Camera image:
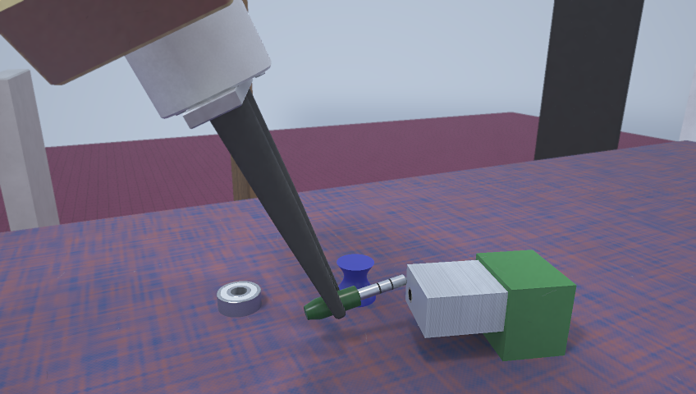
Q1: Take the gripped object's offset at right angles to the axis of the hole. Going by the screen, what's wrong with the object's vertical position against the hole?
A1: It's high
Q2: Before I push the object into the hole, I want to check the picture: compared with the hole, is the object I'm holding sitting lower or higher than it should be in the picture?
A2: higher
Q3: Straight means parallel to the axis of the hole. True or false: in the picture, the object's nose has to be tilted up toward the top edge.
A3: False
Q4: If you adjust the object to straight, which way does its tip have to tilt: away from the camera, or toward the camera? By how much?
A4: Toward the camera, 5.0 degrees
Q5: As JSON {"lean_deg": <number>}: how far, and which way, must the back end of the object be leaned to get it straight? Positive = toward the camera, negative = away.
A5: {"lean_deg": -5.0}
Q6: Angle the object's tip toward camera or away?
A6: toward
